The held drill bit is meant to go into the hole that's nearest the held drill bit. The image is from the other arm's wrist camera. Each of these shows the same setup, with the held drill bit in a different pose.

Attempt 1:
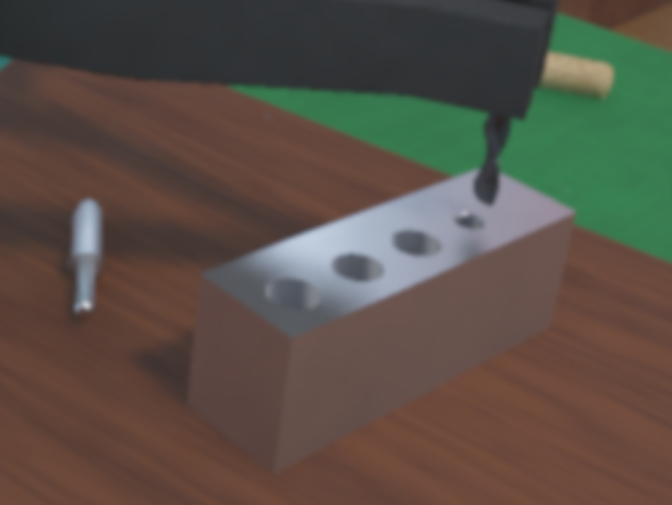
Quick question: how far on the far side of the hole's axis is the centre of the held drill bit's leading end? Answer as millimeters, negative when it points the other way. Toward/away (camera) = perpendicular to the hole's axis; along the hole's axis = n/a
0.9
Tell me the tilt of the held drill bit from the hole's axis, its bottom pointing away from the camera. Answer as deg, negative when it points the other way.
7
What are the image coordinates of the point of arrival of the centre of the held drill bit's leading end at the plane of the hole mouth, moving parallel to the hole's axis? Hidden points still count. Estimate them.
[479, 221]
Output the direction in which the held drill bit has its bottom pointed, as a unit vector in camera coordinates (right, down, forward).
[-0.08, 0.87, 0.48]

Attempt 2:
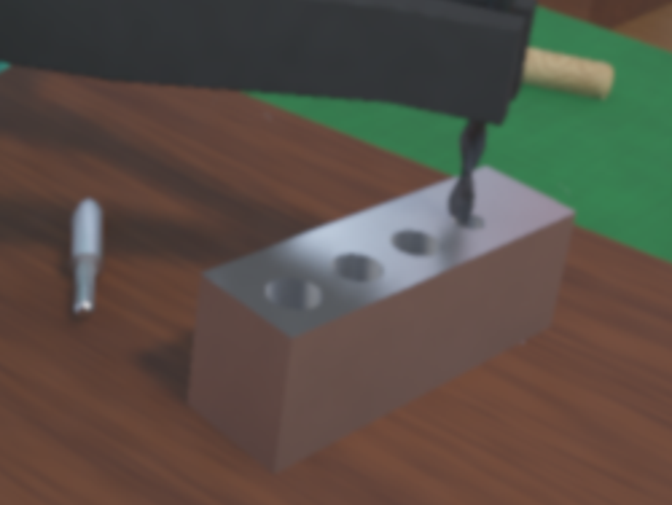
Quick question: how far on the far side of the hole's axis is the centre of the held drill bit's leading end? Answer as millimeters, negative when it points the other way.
-2.2
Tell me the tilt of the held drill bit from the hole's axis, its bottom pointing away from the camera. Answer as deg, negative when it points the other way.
0
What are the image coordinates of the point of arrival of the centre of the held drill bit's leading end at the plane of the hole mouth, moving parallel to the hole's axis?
[456, 223]
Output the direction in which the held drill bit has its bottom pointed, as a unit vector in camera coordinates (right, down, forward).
[-0.12, 0.92, 0.37]

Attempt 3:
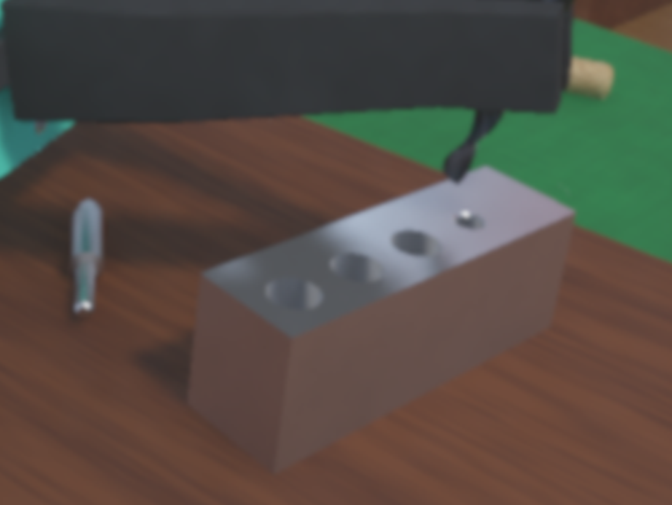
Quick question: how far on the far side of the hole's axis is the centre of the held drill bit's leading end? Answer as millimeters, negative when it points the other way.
0.9
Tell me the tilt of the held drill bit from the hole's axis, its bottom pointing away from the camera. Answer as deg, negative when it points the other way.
1
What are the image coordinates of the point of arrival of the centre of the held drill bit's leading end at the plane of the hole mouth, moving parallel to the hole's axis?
[443, 214]
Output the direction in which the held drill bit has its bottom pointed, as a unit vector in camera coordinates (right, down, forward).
[-0.42, 0.81, 0.42]

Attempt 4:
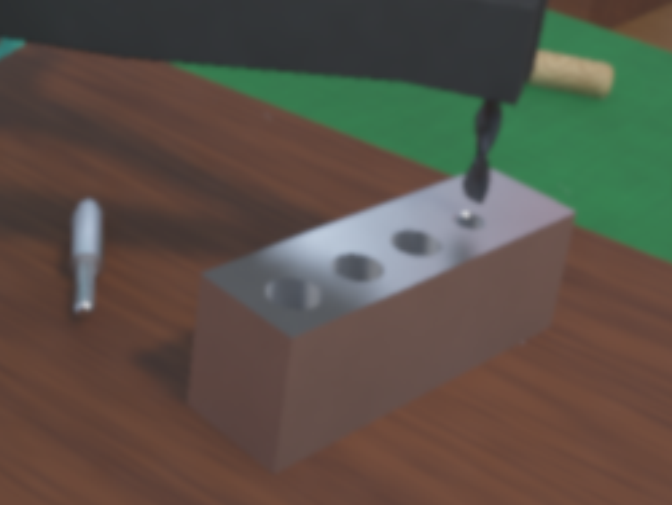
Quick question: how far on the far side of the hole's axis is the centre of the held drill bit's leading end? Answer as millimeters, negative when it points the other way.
0.0
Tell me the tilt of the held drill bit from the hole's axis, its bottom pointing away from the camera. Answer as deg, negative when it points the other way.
0
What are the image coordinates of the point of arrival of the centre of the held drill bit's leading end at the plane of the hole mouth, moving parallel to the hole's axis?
[469, 221]
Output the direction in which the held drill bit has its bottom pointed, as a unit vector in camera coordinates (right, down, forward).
[-0.11, 0.92, 0.37]

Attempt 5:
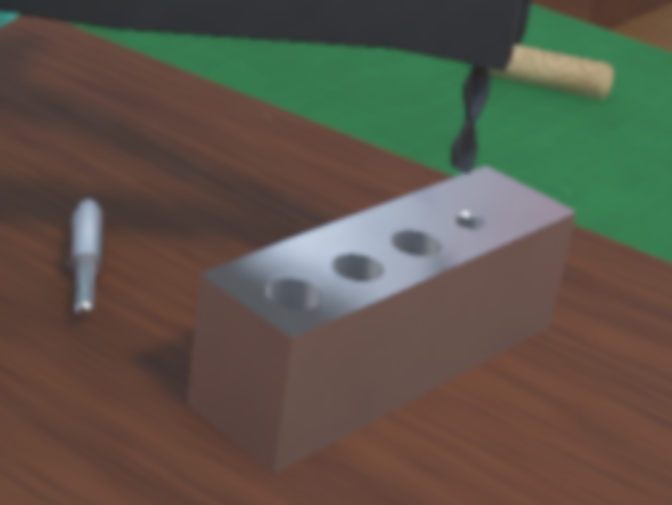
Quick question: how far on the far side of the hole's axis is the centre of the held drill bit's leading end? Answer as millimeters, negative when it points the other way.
0.9
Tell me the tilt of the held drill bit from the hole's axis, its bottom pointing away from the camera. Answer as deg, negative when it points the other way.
-4
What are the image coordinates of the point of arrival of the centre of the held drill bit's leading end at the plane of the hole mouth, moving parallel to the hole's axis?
[451, 215]
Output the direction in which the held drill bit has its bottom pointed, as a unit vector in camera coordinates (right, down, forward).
[-0.14, 0.94, 0.31]

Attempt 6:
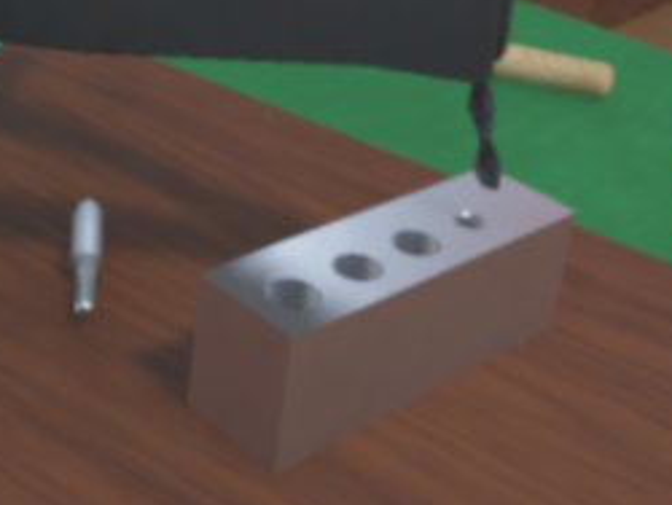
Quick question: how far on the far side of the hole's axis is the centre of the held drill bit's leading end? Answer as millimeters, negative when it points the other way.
-1.9
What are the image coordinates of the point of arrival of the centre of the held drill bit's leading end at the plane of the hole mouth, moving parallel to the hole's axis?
[481, 227]
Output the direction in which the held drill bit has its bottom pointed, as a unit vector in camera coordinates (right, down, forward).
[0.15, 0.92, 0.37]

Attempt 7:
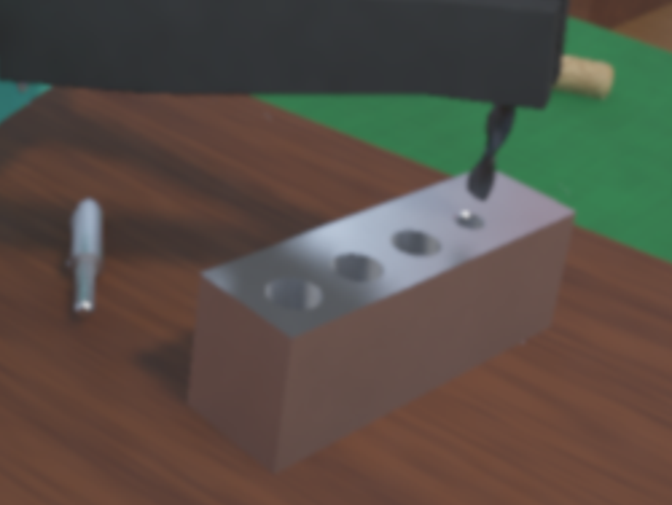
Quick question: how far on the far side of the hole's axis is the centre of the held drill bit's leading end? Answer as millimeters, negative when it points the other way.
-2.0
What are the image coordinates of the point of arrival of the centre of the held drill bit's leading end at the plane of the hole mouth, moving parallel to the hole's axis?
[470, 225]
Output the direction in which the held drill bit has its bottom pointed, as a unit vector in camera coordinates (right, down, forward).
[-0.22, 0.90, 0.38]

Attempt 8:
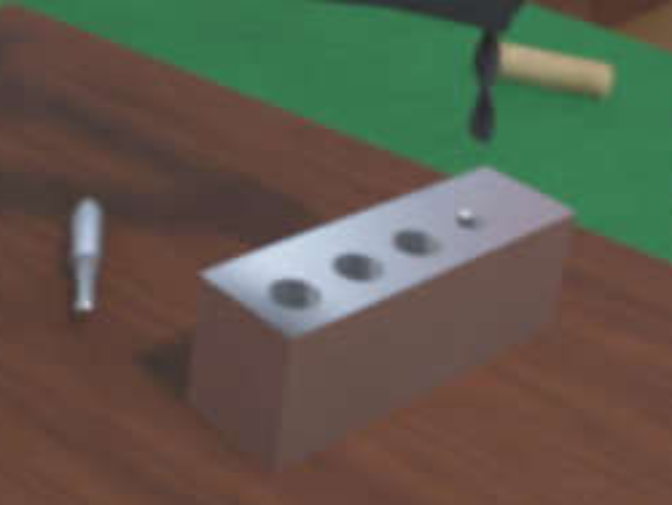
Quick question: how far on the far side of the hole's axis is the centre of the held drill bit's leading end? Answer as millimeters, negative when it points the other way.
1.0
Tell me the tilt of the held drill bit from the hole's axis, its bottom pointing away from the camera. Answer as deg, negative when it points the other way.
-1
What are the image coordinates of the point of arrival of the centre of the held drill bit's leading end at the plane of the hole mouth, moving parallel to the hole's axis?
[465, 218]
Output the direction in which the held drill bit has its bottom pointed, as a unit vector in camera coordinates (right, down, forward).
[-0.02, 0.94, 0.34]
